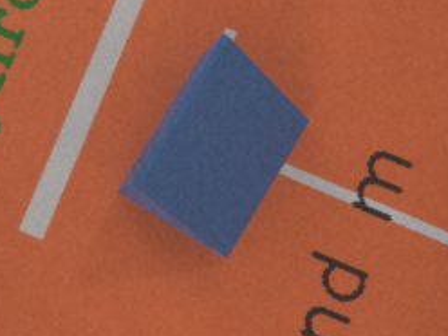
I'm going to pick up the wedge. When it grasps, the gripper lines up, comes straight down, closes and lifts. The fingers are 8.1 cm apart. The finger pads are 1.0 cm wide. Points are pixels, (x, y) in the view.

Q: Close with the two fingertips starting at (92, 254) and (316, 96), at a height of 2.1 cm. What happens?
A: It slips out of the fingers as they lift.
